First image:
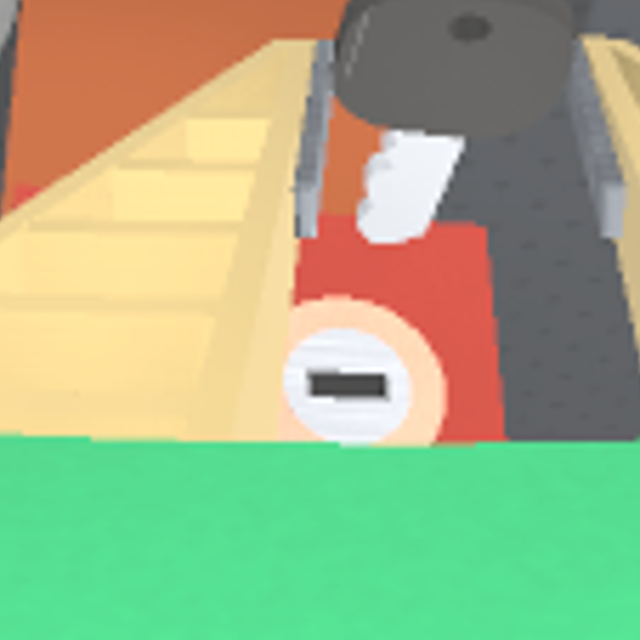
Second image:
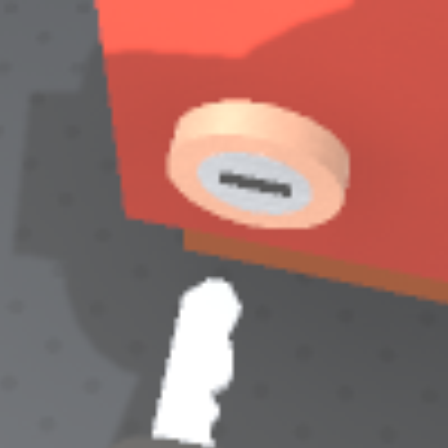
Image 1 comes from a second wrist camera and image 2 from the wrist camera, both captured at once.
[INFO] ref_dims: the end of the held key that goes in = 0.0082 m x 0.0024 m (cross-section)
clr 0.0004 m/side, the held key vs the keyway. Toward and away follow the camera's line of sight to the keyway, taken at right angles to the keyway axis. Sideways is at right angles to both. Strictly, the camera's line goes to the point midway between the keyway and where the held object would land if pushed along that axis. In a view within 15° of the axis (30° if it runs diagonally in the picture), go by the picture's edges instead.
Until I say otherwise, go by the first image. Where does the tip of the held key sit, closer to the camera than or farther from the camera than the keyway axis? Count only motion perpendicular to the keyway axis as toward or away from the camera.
Farther
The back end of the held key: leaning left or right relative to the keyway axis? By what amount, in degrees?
2 degrees left
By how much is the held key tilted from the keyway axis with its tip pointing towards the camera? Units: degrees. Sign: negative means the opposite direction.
-1
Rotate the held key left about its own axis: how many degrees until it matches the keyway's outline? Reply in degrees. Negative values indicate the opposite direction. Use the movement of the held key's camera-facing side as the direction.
-3
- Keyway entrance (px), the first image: (347, 385)
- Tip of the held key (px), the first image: (382, 233)
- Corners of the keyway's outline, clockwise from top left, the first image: (306, 370), (387, 375), (388, 401), (307, 396)
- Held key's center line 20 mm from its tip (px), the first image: (421, 133)
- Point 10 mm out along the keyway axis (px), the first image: (368, 344)
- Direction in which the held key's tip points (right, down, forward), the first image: [-0.21, 0.66, 0.72]
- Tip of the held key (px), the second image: (218, 284)
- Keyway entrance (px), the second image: (254, 184)
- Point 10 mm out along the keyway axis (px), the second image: (237, 256)
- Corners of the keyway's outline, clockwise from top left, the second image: (218, 170), (291, 184), (290, 197), (218, 183)
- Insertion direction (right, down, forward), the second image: [0.24, -0.90, 0.35]
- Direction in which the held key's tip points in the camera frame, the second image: [0.21, -0.91, 0.36]
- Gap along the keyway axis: 0.70 cm
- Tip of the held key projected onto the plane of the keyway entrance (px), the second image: (230, 237)
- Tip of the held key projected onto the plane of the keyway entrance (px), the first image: (368, 264)
